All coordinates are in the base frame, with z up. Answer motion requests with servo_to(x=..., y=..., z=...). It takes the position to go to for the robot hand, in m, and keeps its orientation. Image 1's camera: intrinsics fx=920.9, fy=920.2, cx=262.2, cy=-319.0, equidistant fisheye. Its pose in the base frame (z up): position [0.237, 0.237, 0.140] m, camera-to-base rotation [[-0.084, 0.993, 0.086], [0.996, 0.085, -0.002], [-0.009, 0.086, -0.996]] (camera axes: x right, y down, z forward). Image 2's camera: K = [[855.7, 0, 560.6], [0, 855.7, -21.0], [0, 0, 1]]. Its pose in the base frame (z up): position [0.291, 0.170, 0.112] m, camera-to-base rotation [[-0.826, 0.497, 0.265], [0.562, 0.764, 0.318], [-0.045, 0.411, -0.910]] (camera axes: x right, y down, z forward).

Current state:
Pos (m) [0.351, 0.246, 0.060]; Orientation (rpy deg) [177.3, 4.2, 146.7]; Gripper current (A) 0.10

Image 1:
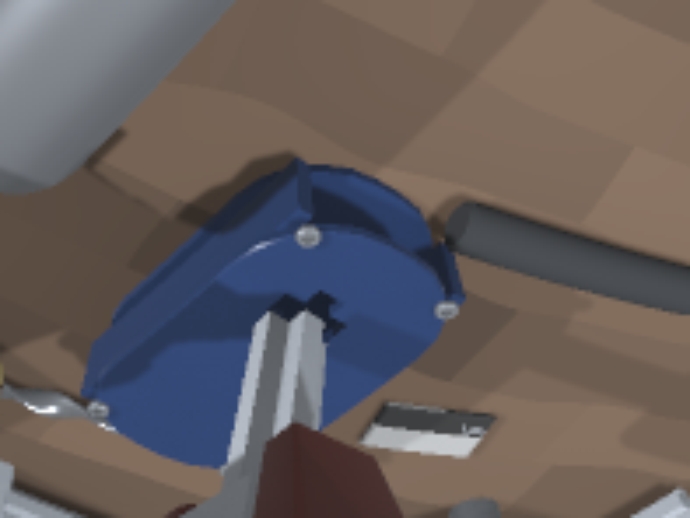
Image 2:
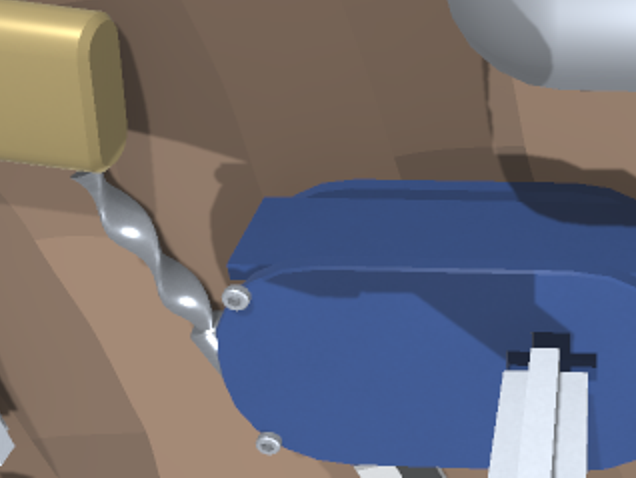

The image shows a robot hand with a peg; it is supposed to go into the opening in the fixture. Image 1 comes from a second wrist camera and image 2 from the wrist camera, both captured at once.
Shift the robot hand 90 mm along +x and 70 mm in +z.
servo_to(x=0.441, y=0.246, z=0.130)
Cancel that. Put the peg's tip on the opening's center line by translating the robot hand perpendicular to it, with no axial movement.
servo_to(x=0.352, y=0.249, z=0.060)
